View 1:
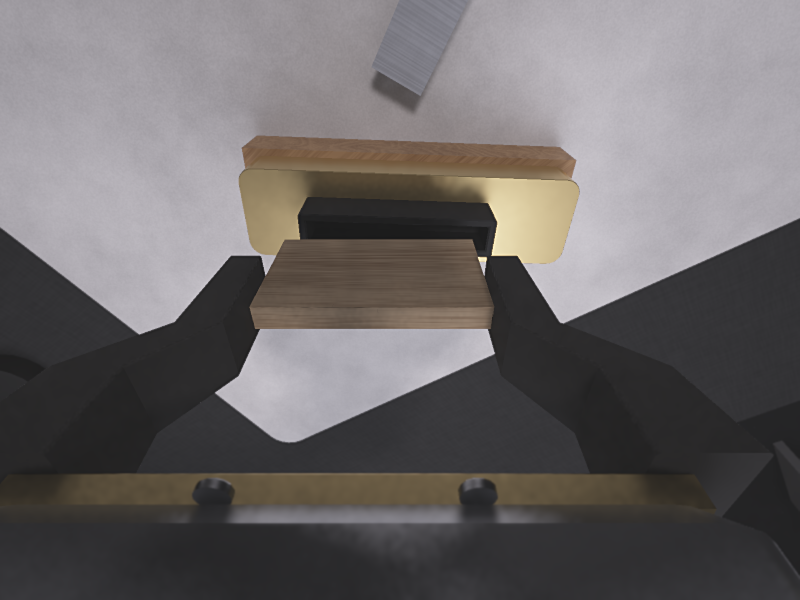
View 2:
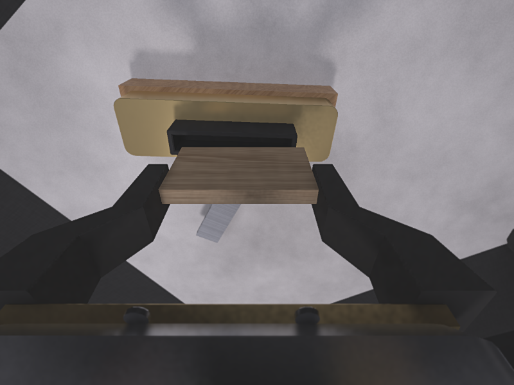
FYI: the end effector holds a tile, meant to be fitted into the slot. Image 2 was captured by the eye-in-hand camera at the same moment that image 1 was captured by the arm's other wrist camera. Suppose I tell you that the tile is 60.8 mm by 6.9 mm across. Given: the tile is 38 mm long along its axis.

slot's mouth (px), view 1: (397, 236)
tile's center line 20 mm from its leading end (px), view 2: (241, 173)
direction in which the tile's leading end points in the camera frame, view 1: [0.00, -0.57, 0.82]
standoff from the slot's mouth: 9 mm
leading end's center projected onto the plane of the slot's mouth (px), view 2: (243, 145)
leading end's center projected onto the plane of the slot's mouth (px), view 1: (379, 236)
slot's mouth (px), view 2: (232, 145)
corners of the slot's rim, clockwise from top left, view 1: (305, 221), (489, 227), (485, 251), (308, 245)
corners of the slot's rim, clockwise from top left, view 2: (172, 135), (292, 139), (290, 154), (174, 150)
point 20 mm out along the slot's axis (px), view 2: (229, 162)
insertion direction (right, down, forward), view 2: [0.00, -0.57, 0.82]
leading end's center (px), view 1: (378, 248)
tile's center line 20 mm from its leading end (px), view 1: (375, 280)
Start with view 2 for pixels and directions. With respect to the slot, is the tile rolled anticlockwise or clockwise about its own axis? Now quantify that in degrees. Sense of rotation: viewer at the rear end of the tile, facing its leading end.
2.1 degrees anticlockwise
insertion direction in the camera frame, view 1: [0.00, -0.57, 0.82]
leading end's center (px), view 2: (243, 153)
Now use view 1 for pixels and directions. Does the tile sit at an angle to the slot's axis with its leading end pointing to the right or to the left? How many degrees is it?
0.0 degrees
